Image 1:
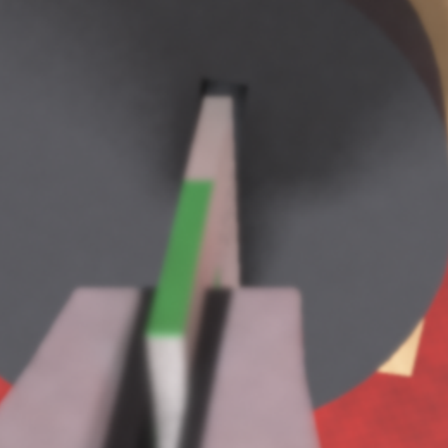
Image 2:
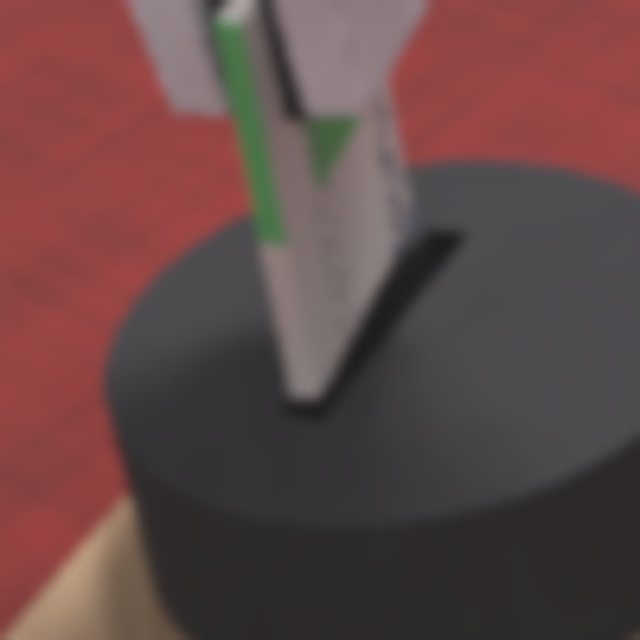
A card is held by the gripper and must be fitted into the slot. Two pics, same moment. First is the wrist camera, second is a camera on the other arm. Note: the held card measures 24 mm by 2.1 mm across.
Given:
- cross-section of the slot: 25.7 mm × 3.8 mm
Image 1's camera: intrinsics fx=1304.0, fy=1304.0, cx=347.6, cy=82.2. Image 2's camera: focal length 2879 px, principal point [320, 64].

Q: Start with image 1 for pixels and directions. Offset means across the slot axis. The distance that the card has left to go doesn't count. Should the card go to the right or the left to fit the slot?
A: It should go to the left.
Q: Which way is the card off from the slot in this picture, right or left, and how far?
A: Right, 1.7 mm
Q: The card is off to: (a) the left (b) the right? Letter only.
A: b
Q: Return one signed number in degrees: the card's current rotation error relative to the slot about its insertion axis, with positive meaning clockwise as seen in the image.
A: -9.6
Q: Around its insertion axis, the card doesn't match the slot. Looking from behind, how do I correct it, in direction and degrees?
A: Clockwise by 9.6°
